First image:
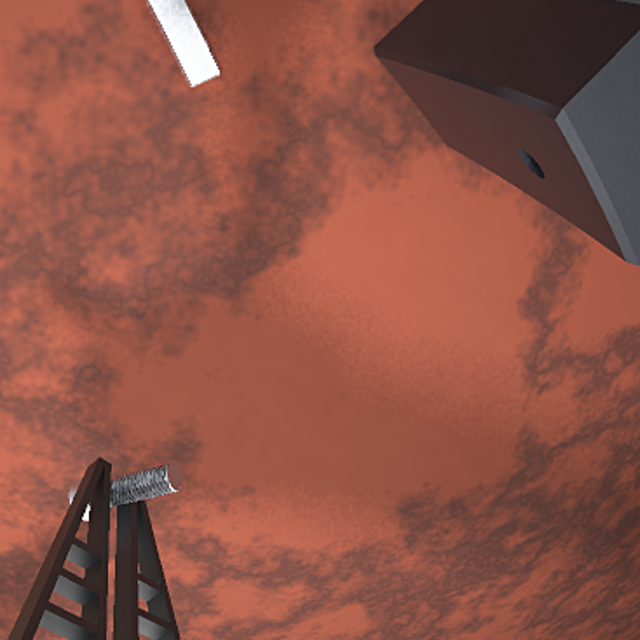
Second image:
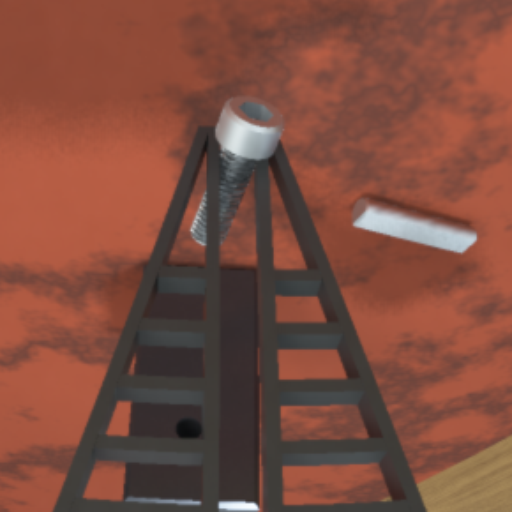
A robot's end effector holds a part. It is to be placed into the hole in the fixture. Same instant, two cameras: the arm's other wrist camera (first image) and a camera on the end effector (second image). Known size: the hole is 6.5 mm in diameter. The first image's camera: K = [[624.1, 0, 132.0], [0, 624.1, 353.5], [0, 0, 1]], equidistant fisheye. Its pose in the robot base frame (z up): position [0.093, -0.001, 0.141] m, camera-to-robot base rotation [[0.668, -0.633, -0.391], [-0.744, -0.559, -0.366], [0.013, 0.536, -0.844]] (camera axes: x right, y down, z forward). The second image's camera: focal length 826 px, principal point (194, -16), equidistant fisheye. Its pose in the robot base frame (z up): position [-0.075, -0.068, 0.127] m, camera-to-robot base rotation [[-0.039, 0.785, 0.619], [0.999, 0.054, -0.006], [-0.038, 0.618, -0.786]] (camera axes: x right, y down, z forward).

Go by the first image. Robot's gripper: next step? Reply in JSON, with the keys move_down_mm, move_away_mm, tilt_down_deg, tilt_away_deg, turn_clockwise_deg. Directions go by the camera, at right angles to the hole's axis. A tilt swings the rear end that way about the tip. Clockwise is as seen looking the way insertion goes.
{"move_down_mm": -0.4, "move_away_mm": 0.5, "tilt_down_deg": 20, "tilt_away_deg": -5, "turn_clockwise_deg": 0}
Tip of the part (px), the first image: (174, 477)
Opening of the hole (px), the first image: (531, 163)
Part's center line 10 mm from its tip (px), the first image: (134, 487)
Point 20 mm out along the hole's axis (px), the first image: (452, 238)
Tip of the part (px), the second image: (207, 235)
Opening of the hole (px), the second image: (188, 428)
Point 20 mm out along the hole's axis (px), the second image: (191, 398)
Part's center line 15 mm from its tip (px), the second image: (236, 162)
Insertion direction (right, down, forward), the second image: [-0.04, 0.78, 0.62]
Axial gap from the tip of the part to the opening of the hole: 88.6 mm
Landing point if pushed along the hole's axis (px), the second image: (188, 431)
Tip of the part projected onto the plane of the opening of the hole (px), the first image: (533, 164)
